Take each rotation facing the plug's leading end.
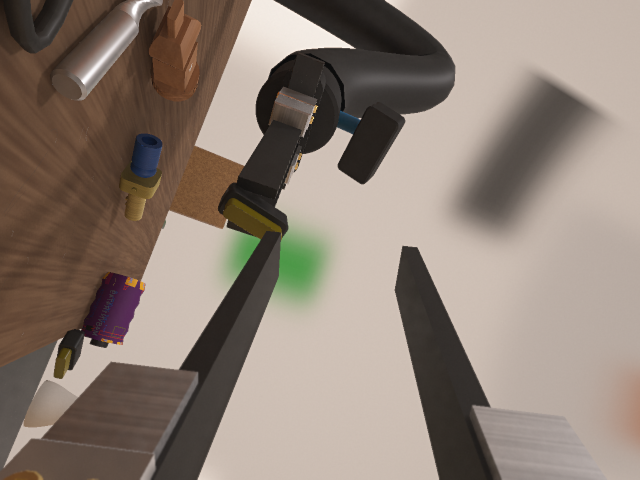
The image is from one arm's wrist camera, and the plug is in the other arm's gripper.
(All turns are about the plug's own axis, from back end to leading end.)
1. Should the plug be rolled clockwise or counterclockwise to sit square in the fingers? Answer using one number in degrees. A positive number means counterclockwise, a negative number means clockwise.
19
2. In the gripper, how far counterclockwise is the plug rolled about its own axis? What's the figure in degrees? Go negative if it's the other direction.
-19
